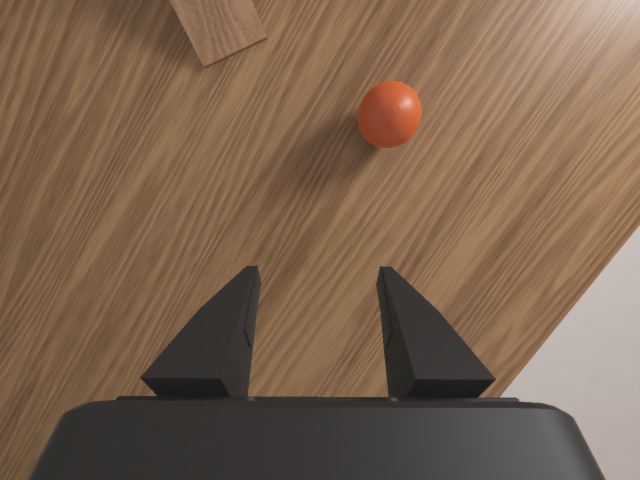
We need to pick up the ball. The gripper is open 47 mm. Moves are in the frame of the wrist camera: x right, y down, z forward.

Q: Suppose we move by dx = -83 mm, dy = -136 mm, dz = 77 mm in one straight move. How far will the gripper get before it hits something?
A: About 142 mm

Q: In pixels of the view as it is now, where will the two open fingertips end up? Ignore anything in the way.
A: (154, 49) and (227, 50)

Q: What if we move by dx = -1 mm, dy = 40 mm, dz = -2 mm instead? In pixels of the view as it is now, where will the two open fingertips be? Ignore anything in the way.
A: (254, 378) and (375, 378)

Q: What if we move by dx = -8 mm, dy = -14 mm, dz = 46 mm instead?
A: (261, 238) and (347, 239)
